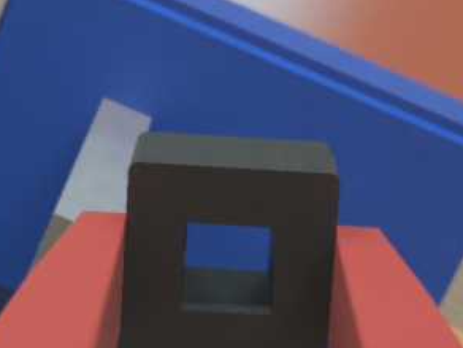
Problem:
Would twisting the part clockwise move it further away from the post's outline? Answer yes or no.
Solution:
No

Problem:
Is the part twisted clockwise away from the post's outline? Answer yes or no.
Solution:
No

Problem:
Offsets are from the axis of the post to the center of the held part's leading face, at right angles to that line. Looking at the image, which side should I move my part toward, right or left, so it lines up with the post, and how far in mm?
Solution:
Left, 18.6 mm

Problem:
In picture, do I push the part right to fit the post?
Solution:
No

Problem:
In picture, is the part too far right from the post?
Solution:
Yes

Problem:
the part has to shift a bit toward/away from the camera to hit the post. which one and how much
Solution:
away, 13.1 mm

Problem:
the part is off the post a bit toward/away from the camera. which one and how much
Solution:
toward, 13.1 mm
